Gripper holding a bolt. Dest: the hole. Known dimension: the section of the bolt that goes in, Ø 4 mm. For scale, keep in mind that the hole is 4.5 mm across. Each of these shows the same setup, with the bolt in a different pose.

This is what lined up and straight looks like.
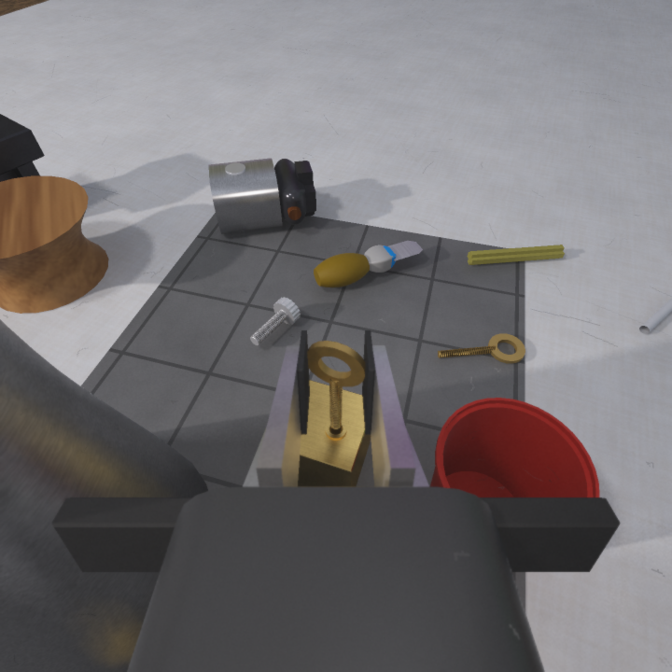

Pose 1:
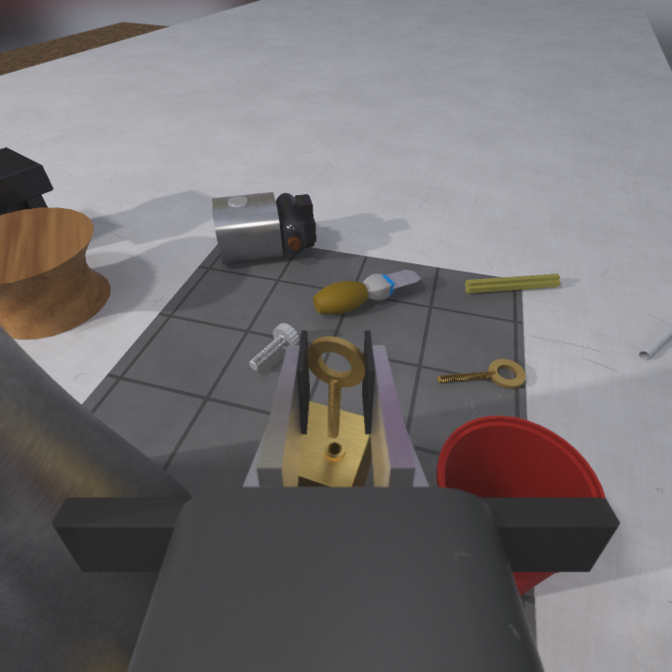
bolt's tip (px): (333, 434)
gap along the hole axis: 0.005 m
